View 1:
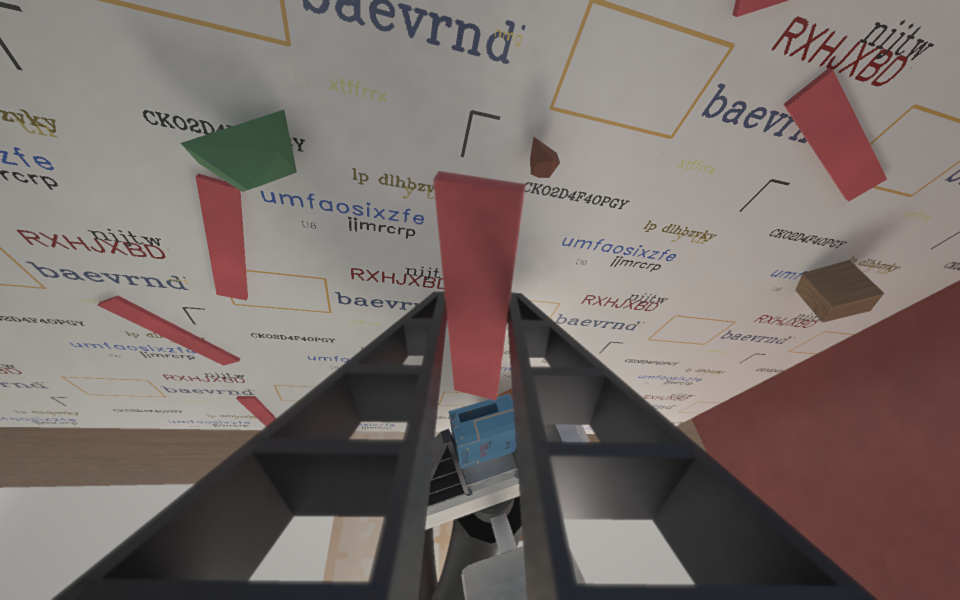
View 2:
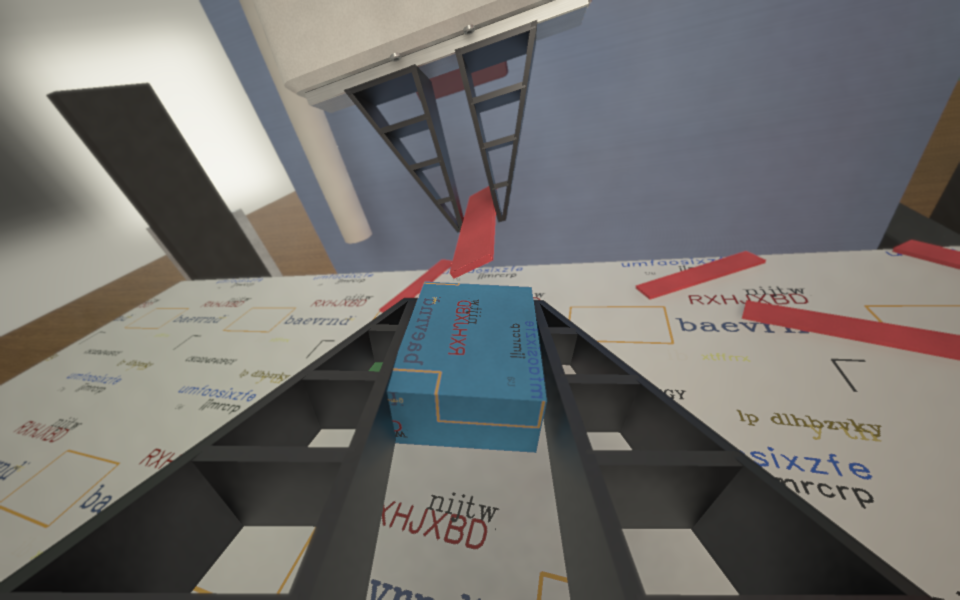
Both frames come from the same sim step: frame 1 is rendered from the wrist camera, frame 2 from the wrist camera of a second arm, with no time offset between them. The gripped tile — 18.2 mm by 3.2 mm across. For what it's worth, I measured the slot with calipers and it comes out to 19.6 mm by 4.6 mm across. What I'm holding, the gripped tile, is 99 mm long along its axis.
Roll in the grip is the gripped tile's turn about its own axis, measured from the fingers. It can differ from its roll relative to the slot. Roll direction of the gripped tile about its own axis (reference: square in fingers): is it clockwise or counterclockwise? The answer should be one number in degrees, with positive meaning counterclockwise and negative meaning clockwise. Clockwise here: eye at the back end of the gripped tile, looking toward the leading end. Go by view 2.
-14

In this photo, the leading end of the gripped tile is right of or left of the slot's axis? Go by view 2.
Left

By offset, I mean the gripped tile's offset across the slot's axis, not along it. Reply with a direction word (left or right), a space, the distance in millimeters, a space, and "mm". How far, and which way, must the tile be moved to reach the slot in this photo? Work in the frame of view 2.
right 2.0 mm

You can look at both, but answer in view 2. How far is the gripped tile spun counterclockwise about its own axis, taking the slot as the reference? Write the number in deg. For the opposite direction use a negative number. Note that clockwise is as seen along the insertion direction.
-31

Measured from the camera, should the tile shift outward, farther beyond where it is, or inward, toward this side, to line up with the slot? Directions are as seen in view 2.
Outward
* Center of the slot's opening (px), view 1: (478, 412)
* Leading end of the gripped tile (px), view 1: (475, 392)
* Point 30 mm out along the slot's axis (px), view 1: (479, 385)
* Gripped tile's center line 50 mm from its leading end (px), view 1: (477, 323)
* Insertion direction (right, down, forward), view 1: [-0.02, 0.63, 0.77]
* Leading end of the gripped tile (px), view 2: (471, 267)
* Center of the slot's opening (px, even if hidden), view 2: (470, 310)
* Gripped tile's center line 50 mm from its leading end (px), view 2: (478, 220)
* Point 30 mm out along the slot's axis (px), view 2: (476, 266)
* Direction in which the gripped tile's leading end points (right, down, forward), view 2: [-0.06, 0.56, -0.83]
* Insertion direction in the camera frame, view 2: [-0.06, 0.56, -0.83]
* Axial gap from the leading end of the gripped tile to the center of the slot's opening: 27.6 mm
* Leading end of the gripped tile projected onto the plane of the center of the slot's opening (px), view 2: (464, 307)
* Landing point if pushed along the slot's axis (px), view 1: (475, 416)

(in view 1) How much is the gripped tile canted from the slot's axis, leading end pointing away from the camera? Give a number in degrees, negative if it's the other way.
0
